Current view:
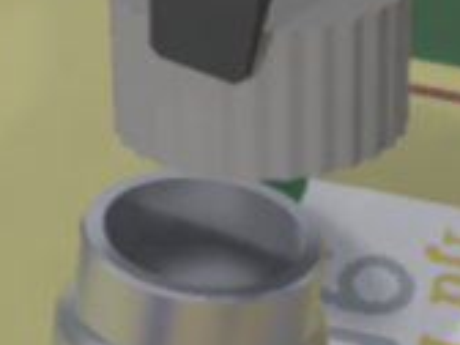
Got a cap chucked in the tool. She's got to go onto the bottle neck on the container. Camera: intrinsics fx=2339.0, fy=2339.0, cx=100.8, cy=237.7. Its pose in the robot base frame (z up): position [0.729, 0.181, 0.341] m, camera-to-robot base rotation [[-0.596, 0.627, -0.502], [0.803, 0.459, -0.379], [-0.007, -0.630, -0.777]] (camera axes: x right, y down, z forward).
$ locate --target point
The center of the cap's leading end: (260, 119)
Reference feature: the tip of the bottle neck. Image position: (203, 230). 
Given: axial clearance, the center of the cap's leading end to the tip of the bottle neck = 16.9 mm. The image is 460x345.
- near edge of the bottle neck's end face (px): (193, 295)
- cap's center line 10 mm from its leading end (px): (259, 63)
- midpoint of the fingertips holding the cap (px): (264, 16)
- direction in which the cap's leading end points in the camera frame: [0.04, 0.90, 0.44]
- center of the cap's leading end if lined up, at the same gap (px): (215, 142)
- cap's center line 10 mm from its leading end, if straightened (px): (268, 66)
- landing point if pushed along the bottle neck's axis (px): (247, 206)
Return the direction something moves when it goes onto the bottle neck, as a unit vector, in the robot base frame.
[0.31, 0.11, -0.94]
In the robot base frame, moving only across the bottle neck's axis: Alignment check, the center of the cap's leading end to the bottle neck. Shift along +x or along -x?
+x
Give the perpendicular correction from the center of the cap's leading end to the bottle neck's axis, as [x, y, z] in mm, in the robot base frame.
[11.1, -1.4, 3.5]
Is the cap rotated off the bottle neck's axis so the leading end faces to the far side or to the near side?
near side
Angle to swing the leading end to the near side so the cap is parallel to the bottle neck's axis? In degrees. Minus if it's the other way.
-5
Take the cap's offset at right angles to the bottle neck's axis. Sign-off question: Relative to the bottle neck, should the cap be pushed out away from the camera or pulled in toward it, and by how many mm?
In toward the camera, 10 mm
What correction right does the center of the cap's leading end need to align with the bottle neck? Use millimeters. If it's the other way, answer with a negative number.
-7
